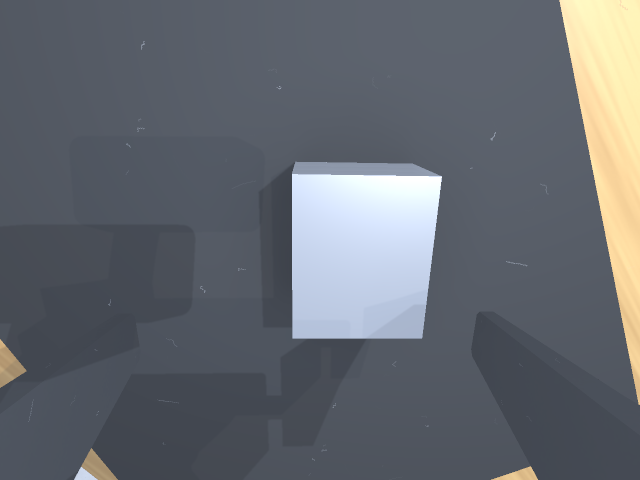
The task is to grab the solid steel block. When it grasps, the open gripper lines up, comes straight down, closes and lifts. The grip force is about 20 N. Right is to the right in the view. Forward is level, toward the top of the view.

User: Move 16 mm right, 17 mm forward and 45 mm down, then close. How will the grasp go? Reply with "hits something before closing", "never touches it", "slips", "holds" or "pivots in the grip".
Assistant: holds

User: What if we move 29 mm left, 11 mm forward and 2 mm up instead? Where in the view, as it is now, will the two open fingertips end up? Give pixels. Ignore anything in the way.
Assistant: (23, 304) and (381, 303)

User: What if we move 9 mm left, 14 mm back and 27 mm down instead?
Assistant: (150, 327) and (415, 325)

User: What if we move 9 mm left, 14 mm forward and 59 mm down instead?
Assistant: (172, 231) and (400, 231)

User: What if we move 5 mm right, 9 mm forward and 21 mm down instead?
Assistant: (176, 276) and (465, 275)
